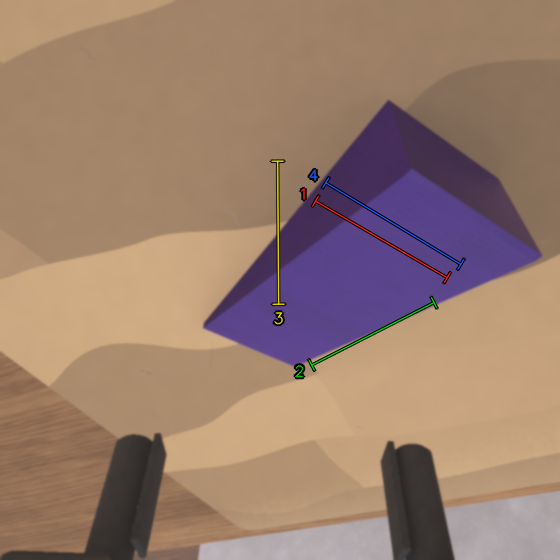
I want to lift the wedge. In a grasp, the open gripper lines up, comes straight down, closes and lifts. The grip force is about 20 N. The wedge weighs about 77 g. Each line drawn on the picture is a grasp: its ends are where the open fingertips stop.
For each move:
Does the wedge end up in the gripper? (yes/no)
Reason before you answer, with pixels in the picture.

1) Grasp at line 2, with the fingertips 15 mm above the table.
Open fingertips: (311, 365) and (434, 302)
Way in: clear.
The fingers overlap it by 4 mm from their tips.
They meet a corner or a slope.
That's too steep for friction to hold.
Answer: no
